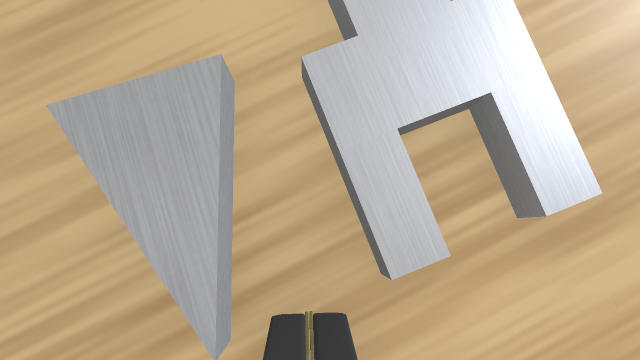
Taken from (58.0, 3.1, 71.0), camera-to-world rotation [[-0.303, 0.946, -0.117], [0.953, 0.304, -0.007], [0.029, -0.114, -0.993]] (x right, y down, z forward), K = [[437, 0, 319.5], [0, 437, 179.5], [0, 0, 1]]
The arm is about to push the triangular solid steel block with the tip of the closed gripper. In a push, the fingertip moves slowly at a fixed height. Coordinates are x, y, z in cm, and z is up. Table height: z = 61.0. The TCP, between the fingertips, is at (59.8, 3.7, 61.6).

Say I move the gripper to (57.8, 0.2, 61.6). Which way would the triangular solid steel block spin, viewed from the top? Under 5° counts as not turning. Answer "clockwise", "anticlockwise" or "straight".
clockwise
